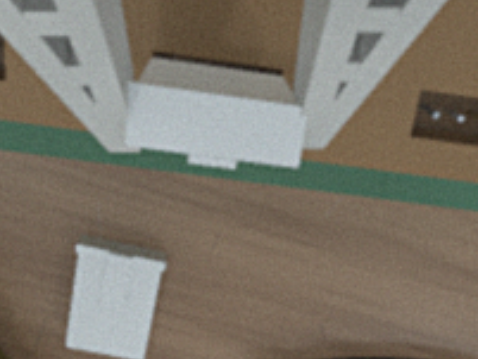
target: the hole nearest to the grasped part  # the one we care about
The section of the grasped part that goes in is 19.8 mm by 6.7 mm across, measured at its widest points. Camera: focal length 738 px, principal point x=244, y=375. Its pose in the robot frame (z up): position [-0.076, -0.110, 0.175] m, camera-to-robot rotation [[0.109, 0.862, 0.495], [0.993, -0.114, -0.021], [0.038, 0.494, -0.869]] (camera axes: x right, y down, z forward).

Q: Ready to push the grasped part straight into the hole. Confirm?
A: Yes. It's lined up and straight, so push it straight in.

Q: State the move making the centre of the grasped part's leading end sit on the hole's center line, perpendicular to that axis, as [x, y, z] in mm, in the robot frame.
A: [0.0, 0.1, 0.0]

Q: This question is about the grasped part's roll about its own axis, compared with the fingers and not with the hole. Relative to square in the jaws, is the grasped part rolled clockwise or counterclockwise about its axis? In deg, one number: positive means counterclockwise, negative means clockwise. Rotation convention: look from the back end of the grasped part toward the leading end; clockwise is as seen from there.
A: -8.3

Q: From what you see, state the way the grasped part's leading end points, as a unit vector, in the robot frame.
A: [0.00, 0.00, -1.00]

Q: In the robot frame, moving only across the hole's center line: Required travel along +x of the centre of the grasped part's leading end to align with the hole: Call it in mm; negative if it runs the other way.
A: 0

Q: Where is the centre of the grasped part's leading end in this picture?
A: x=215, y=90

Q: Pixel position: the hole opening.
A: x=216, y=85

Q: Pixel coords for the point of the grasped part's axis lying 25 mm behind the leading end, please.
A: x=216, y=121

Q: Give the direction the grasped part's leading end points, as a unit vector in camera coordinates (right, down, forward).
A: [-0.04, -0.49, 0.87]

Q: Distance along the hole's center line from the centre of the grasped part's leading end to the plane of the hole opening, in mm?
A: Unclear from nearly end-on: roughly 0 to 7 mm. A side view would help.

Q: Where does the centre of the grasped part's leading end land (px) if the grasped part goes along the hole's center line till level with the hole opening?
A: x=215, y=85
